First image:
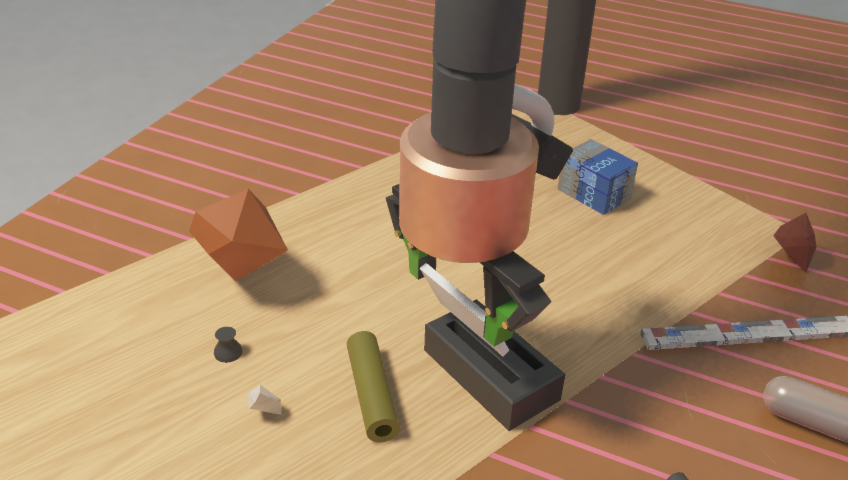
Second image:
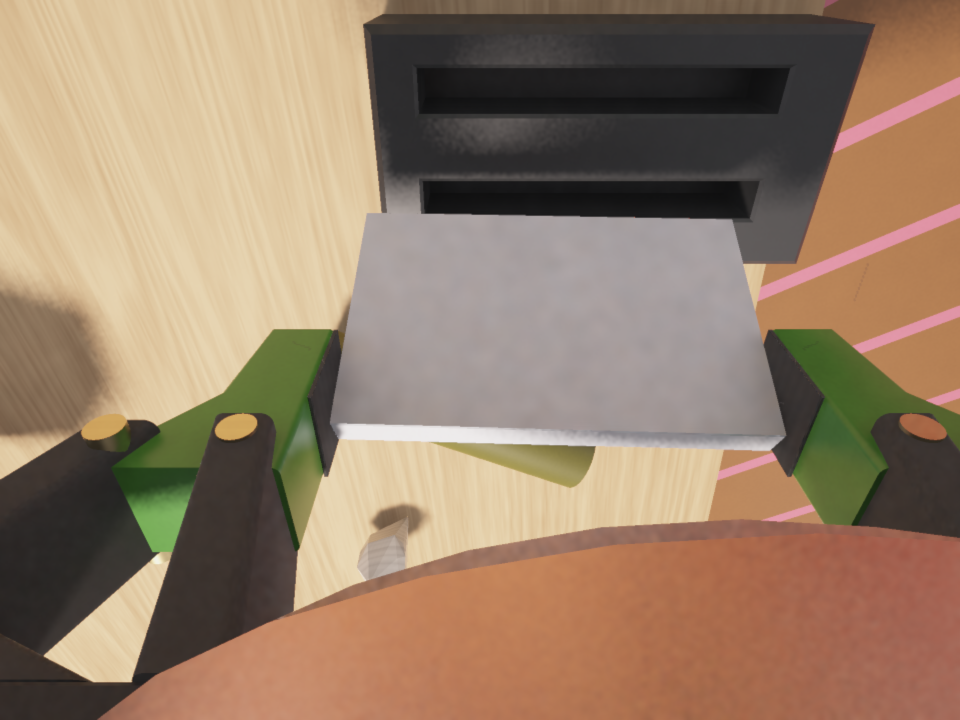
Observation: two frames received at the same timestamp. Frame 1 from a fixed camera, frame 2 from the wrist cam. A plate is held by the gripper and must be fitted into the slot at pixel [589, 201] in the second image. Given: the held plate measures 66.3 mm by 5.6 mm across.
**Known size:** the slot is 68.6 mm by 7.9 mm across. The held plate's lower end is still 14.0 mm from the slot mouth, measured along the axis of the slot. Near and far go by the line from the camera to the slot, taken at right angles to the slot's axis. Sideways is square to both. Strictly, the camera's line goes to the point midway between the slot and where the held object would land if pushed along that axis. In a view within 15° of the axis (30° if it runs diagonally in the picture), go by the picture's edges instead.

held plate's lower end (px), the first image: (473, 326)
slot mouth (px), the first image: (481, 350)
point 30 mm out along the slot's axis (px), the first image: (485, 316)
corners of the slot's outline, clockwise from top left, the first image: (445, 323), (454, 319), (520, 377), (511, 383)
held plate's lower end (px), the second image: (546, 226)
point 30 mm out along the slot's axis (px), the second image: (618, 263)
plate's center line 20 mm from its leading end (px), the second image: (549, 314)
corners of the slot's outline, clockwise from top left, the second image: (422, 182), (761, 182), (751, 219), (424, 219)
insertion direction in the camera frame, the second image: [0.00, -0.56, 0.83]
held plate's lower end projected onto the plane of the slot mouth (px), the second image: (540, 200)
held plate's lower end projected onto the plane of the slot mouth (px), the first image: (472, 341)
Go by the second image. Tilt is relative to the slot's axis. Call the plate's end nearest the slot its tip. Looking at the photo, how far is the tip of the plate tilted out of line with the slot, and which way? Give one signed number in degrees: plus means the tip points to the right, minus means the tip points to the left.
11°
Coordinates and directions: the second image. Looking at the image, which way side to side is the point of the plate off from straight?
Right
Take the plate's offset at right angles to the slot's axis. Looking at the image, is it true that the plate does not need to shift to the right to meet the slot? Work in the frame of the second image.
No
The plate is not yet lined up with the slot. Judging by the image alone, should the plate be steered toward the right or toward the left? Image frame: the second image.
Toward the right
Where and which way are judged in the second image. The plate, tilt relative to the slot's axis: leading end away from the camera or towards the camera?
towards
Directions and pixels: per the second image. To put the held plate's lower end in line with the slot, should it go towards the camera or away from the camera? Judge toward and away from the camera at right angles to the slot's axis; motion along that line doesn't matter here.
away
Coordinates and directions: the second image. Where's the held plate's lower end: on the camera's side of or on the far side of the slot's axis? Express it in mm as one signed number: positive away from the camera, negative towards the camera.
-4.1
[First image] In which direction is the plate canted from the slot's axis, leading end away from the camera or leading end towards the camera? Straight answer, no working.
away
